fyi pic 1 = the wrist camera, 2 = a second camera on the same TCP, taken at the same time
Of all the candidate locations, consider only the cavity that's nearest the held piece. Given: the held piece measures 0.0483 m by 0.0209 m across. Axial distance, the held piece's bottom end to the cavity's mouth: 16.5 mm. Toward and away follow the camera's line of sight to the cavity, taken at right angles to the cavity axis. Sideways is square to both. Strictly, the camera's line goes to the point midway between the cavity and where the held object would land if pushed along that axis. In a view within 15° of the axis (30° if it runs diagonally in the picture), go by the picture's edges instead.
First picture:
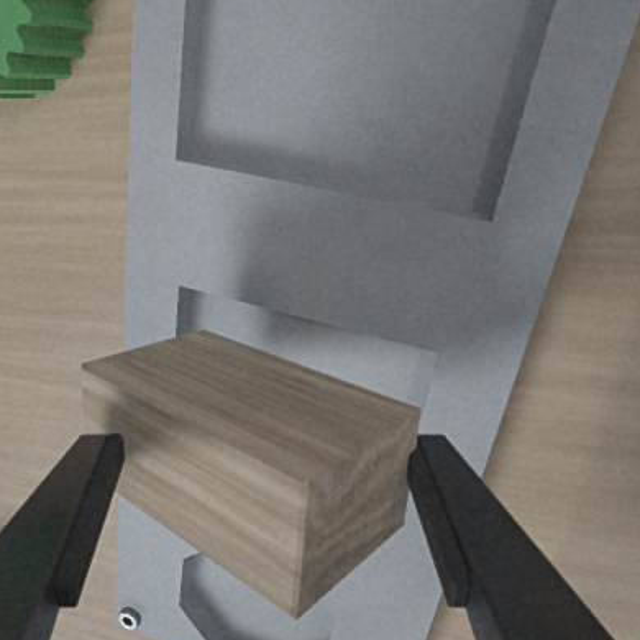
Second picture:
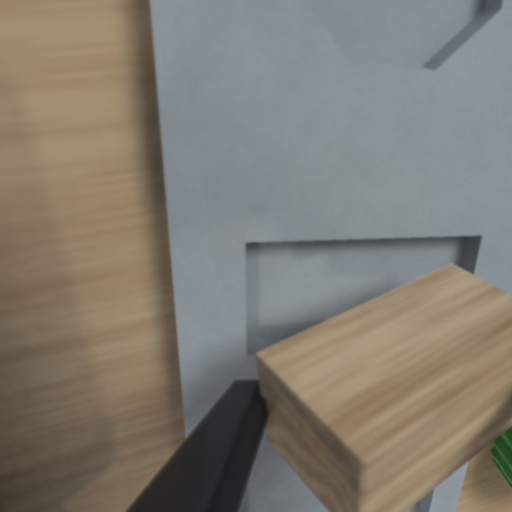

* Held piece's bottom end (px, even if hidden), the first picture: [295, 415]
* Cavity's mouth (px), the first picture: [290, 377]
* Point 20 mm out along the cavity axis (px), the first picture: [256, 423]
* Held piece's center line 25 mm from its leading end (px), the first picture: [192, 466]
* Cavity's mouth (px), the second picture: [367, 293]
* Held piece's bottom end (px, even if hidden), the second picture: [364, 342]
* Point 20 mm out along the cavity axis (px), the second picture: [398, 341]
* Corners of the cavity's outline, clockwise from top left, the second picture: [245, 242], [482, 235], [461, 332], [246, 355]
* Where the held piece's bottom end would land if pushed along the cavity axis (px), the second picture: [342, 302]
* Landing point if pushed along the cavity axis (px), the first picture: [319, 377]

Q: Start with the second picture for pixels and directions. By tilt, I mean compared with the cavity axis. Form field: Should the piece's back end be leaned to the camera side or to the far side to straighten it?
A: The back end should be leaned 13° to the camera side.

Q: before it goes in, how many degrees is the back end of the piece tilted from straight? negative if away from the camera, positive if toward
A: -13°

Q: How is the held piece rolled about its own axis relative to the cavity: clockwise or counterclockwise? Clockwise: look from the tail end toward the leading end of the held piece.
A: Counterclockwise

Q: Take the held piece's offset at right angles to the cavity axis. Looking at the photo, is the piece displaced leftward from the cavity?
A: Yes

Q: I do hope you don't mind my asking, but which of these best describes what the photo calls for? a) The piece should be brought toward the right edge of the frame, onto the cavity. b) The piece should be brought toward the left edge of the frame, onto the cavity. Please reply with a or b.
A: a

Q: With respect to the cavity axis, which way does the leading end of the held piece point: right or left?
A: Left

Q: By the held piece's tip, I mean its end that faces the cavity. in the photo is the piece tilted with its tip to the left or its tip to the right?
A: left

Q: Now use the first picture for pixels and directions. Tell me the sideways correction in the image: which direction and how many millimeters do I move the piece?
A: Left, 4.9 mm
